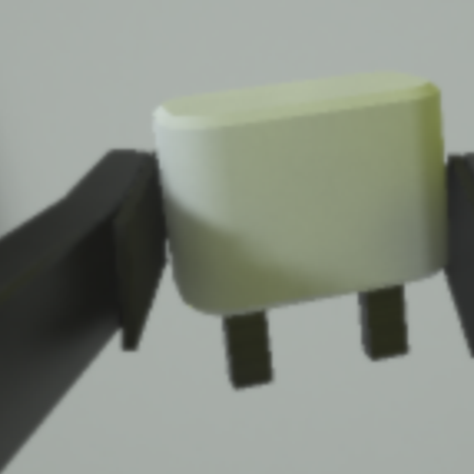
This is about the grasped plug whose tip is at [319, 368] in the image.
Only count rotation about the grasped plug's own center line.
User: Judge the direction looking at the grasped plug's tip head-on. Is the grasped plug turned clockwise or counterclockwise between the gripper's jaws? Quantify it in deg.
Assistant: Clockwise, 17°
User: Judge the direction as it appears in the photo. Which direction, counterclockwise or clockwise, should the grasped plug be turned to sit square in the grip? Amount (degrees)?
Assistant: Clockwise, 17°
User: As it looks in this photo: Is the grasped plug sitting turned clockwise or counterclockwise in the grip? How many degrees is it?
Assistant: Counterclockwise, 17°
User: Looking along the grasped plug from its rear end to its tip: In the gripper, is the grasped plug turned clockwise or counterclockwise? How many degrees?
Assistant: Counterclockwise, 17°
